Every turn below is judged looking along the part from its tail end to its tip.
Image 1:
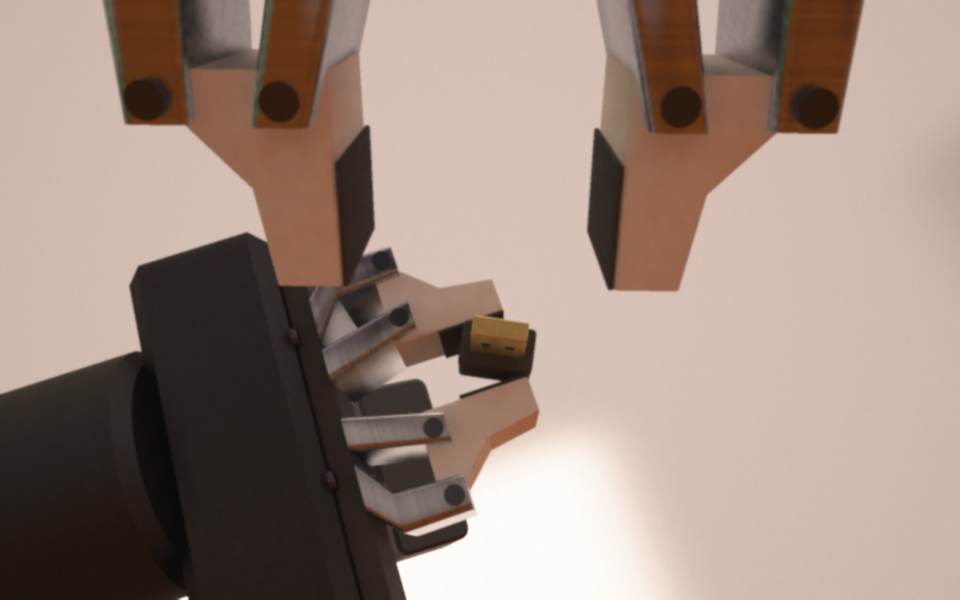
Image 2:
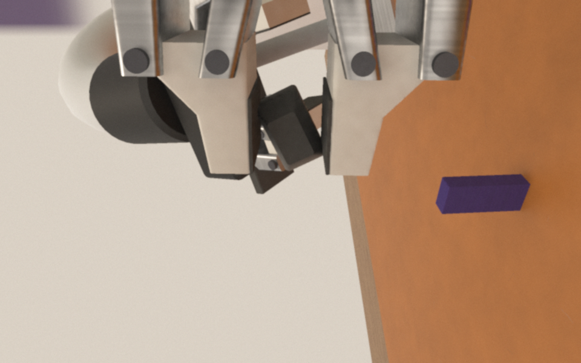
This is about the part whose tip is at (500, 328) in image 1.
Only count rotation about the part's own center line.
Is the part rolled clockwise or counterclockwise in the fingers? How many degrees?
counterclockwise, 27°

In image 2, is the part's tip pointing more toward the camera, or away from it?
away
